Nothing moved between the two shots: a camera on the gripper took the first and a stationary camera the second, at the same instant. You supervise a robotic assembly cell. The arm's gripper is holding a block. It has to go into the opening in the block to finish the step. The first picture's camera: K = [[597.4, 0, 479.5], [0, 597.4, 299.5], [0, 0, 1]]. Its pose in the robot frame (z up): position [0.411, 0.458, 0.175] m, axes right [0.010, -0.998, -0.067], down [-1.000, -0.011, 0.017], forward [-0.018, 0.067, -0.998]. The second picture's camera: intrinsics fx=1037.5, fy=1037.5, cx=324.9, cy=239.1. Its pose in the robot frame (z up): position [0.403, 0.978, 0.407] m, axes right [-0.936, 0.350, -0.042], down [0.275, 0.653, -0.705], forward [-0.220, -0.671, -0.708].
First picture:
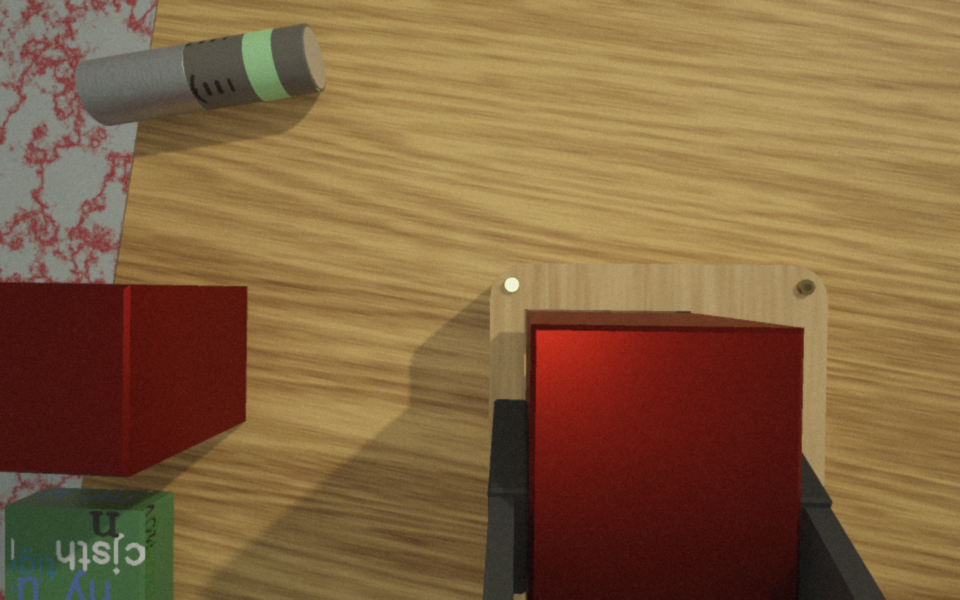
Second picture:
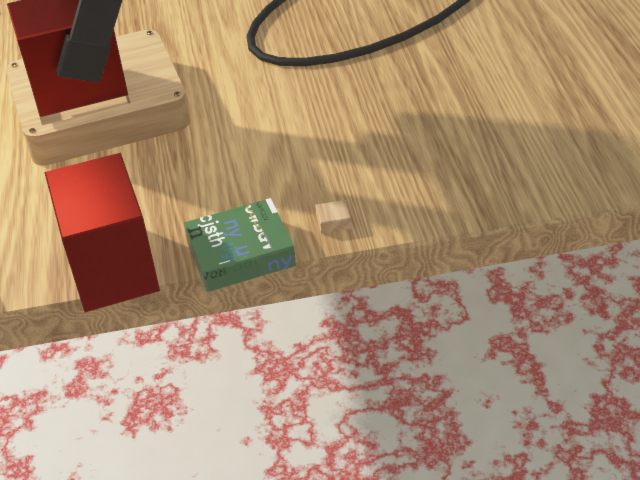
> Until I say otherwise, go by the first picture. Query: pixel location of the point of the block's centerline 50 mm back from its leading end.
(655, 491)
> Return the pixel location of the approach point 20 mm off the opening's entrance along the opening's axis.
(618, 437)
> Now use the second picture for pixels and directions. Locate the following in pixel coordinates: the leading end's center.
(78, 88)
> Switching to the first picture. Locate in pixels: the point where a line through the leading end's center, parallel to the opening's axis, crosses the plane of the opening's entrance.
(605, 417)
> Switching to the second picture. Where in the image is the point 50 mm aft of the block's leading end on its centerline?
(60, 18)
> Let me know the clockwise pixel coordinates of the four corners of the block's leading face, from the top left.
(31, 81), (113, 61), (127, 95), (41, 116)
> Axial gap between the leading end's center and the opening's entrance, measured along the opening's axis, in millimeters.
5 mm
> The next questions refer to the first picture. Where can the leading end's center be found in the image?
(608, 422)
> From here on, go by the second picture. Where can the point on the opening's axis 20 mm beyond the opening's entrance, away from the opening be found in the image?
(73, 68)
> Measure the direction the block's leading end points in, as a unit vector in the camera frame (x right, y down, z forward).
[0.04, 0.71, 0.71]
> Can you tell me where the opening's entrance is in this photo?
(80, 94)
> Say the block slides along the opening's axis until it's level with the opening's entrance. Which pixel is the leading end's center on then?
(80, 94)
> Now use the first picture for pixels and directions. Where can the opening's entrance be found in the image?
(605, 417)
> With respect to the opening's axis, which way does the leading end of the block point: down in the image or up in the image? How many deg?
0 degrees
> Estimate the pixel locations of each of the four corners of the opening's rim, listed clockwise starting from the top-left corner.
(524, 309), (690, 311), (687, 528), (522, 522)
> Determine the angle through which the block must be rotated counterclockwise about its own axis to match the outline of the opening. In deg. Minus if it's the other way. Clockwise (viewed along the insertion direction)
0
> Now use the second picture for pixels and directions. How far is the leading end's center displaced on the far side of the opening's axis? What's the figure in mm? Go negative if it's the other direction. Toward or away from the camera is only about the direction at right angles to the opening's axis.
0
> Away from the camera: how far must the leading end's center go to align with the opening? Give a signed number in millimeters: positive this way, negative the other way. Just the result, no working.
0
